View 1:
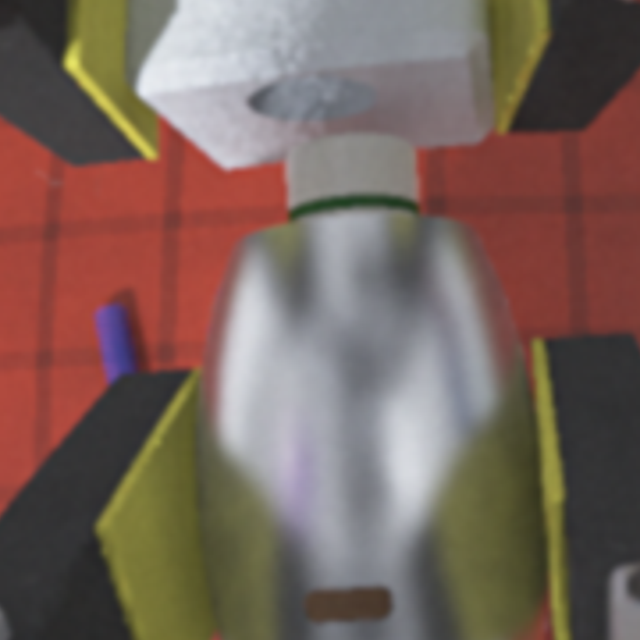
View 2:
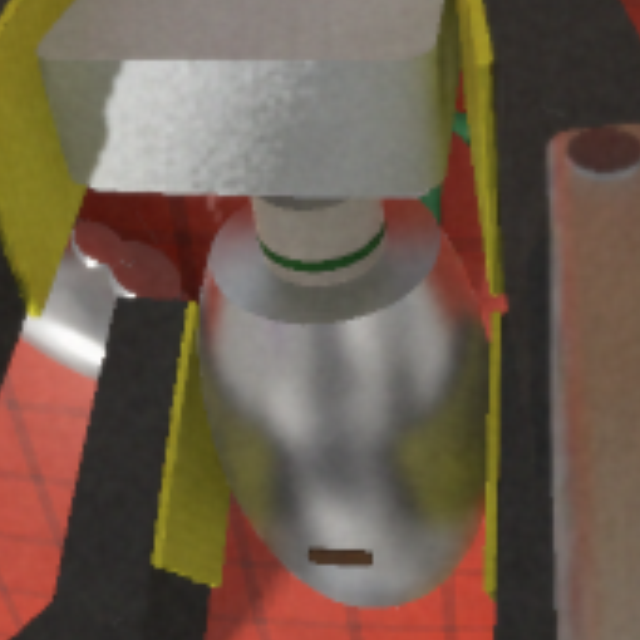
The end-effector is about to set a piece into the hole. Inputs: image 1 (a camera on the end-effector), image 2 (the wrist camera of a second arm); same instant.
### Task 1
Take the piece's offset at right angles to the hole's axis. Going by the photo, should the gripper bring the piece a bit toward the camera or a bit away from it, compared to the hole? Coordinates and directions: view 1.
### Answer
A bit toward the camera, 2 mm.
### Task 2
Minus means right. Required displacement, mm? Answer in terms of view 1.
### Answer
4 mm
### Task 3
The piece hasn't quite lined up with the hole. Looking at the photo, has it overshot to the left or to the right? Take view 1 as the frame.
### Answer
It has overshot to the right.
